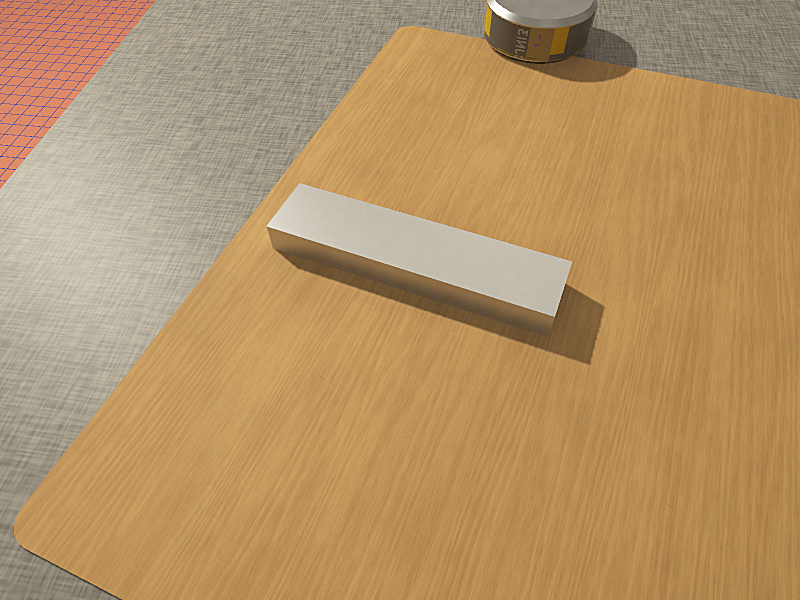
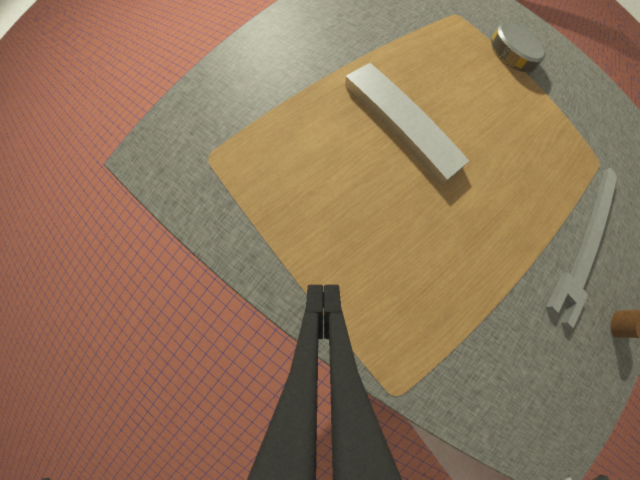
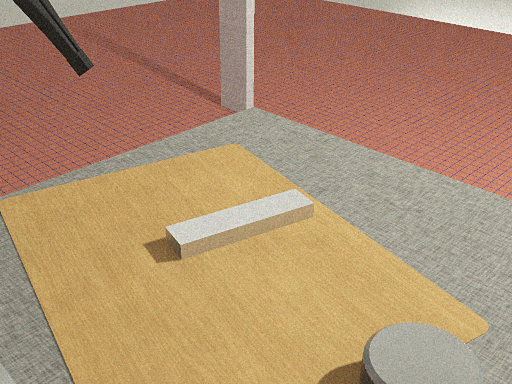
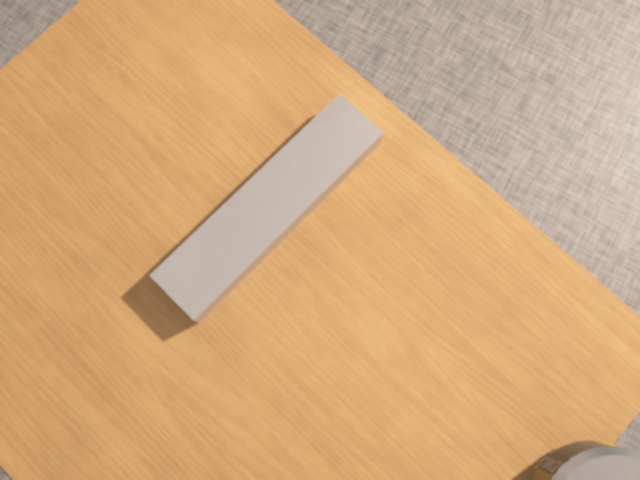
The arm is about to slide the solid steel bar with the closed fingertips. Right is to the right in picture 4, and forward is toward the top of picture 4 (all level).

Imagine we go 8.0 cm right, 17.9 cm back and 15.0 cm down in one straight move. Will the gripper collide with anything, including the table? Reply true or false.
true
